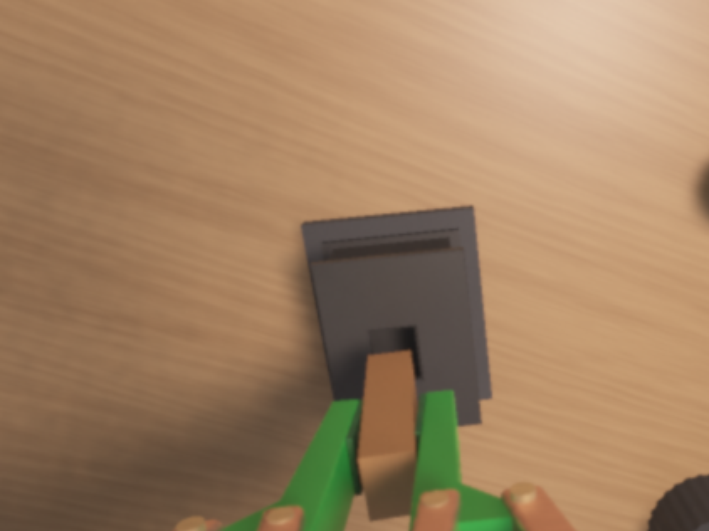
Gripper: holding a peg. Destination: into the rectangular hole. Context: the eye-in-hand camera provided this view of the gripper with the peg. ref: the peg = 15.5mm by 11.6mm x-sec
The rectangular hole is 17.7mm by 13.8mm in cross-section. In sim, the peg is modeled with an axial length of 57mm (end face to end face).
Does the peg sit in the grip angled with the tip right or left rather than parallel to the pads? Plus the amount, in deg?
4.9° left
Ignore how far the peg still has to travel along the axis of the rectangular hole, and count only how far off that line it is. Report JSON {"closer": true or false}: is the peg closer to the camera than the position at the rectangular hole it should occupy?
{"closer": true}
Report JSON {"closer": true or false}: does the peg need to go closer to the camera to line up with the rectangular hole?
{"closer": false}
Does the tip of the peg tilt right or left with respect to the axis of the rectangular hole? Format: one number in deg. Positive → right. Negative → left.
-1.3
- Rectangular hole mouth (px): (395, 356)
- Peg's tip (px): (393, 378)
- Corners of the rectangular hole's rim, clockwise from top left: (368, 332), (414, 327), (421, 380), (377, 385)
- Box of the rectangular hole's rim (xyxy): [368, 327, 421, 385]
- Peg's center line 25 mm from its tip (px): (392, 418)
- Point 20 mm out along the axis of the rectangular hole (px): (393, 383)
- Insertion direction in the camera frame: [-0.14, -0.36, 0.92]
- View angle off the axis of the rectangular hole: 22.2°
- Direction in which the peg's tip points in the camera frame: [-0.17, -0.36, 0.92]
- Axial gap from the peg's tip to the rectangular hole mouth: 19.4 mm
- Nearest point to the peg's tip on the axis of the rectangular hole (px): (393, 382)
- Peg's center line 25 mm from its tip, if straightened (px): (390, 418)
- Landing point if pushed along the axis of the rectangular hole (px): (394, 352)
